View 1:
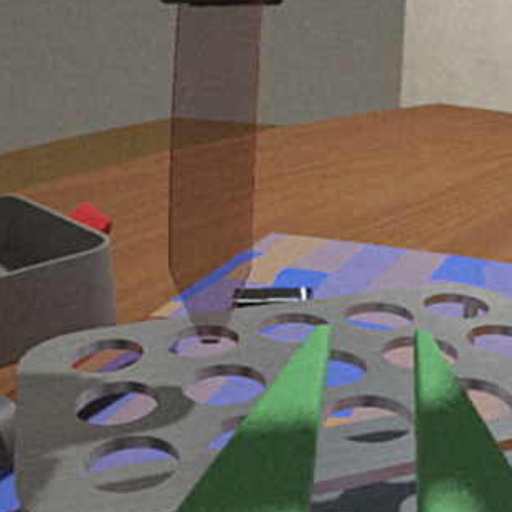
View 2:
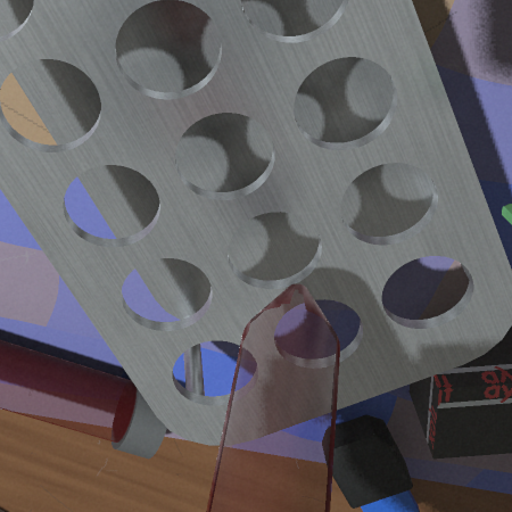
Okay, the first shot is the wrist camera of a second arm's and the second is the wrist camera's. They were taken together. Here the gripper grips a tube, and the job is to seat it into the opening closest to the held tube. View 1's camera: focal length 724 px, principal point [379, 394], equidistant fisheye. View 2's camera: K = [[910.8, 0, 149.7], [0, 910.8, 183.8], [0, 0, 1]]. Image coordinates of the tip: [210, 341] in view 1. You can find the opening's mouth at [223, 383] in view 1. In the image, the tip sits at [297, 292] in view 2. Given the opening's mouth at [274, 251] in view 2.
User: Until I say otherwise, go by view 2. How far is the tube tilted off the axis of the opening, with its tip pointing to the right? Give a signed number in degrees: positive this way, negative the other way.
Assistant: 12.7
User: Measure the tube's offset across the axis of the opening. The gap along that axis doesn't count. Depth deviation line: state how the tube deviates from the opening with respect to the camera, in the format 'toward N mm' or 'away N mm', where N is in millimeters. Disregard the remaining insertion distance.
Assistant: away 3 mm
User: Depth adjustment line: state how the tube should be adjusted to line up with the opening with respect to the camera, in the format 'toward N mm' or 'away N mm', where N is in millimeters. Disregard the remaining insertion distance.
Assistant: toward 3 mm
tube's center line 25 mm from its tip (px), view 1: [210, 231]
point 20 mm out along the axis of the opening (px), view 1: [219, 305]
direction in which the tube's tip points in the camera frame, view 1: [-0.05, 0.96, 0.27]
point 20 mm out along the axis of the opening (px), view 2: [287, 308]
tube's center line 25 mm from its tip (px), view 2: [286, 373]
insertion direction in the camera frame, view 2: [-0.01, -0.51, 0.86]
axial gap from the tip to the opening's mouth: 12 mm
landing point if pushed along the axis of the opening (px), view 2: [289, 258]
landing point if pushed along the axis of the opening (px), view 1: [213, 389]
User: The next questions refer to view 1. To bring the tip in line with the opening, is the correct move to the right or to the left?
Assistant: right
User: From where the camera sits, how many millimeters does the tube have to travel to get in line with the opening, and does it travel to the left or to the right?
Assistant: 3 mm, to the right
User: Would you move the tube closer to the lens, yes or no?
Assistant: No
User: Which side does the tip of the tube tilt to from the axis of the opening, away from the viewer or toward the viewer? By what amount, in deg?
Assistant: 12.7° toward
